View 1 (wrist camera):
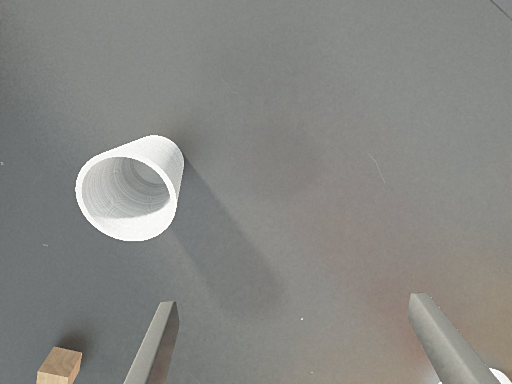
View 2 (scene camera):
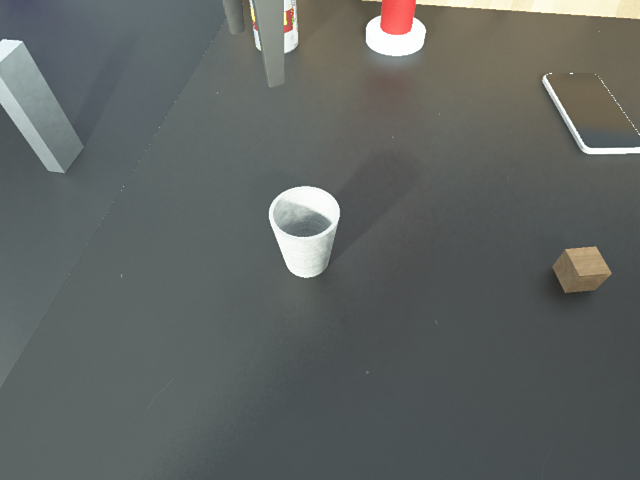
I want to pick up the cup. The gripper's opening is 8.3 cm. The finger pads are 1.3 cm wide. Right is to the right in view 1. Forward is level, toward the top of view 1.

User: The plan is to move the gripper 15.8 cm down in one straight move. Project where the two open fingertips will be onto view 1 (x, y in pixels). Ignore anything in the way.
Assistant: (219, 166) and (324, 162)

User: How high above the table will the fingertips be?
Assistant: 0.8 cm

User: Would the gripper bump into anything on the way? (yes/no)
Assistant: no
